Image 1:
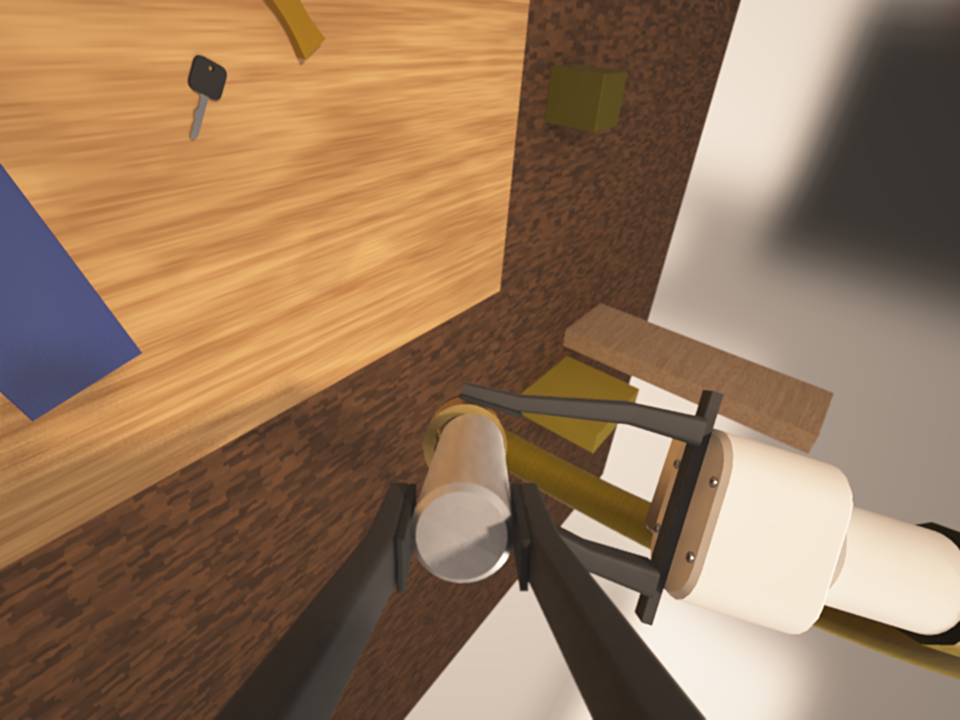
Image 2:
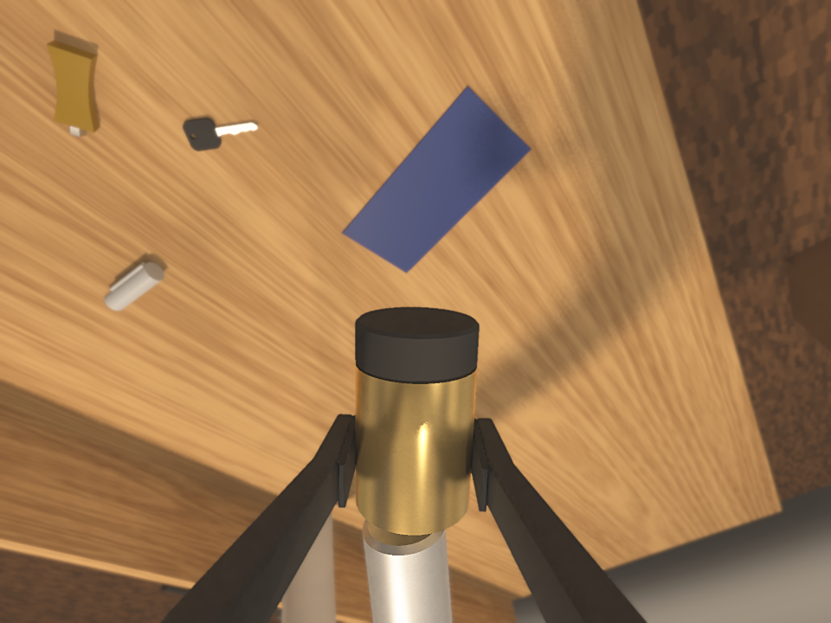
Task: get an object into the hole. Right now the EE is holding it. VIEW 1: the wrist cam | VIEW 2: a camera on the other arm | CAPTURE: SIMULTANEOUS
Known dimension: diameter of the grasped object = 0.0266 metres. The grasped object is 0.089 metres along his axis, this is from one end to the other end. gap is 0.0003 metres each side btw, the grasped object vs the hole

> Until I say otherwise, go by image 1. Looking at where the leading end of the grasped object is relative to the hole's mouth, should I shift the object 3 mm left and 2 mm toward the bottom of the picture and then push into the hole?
Not yet. Swing the object's back end 2° right and 5° toward the top of the picture, pivoting on its leading end. Then make that move, and push it straight in.
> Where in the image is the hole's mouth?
[465, 446]
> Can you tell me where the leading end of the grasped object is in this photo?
[471, 444]
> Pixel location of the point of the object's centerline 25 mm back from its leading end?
[469, 461]
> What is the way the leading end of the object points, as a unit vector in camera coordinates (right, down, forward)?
[0.01, -0.10, 0.99]
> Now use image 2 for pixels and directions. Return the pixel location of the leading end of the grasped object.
[403, 519]
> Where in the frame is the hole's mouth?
[412, 495]
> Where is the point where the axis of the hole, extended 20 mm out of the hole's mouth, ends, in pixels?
[411, 549]
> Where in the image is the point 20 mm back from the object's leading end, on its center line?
[408, 572]
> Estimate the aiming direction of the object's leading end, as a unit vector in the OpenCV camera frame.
[-0.08, -0.97, -0.22]
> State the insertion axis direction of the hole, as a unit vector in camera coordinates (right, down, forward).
[0.03, -0.98, -0.22]
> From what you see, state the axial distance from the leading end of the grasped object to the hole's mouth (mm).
7 mm
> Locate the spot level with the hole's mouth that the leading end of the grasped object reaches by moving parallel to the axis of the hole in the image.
[403, 499]
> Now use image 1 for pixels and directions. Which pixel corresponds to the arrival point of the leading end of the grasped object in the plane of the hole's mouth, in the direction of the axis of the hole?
[471, 441]
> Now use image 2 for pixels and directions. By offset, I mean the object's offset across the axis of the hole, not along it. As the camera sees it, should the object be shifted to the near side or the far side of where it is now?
the far side
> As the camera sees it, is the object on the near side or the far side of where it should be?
the near side
